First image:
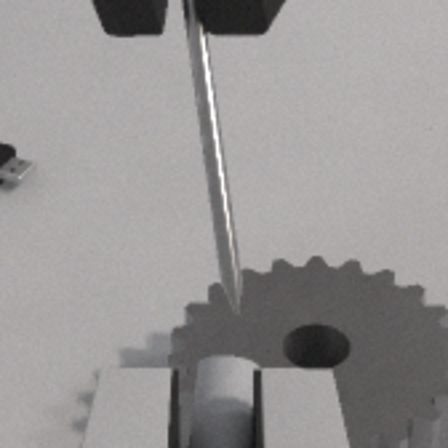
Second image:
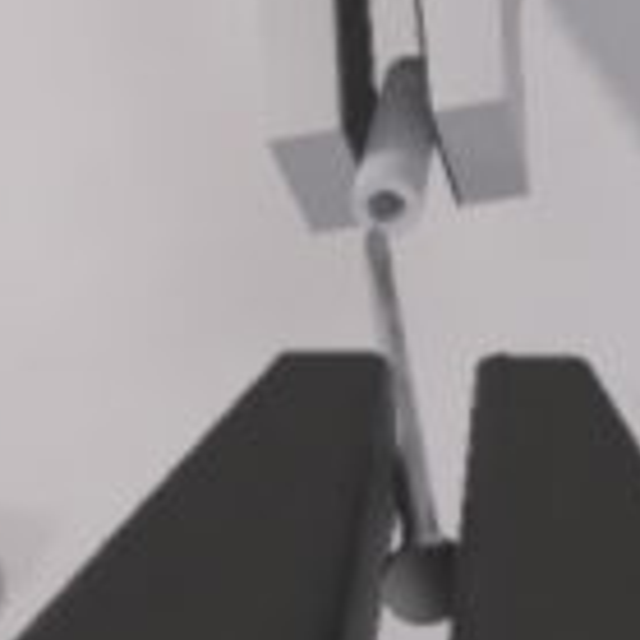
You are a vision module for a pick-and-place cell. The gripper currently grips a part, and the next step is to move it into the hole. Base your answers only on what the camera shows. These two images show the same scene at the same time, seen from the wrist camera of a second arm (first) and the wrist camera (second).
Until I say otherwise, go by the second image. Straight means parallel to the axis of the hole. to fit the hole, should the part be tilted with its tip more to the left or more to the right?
right
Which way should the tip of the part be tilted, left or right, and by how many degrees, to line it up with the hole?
Right, 9 degrees
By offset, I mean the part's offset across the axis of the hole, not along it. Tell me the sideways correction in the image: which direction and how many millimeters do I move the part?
Right, 1 mm
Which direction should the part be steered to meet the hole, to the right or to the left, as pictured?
It should be steered to the right.
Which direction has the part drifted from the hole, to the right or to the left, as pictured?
It has drifted to the left.
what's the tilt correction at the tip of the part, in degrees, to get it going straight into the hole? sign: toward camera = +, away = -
+14°
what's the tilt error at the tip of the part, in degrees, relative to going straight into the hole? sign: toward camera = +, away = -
-14°
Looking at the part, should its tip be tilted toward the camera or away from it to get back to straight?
toward
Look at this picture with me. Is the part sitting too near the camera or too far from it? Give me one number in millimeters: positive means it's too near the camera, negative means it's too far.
+2 mm
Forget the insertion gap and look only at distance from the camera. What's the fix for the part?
Move it away from the camera.
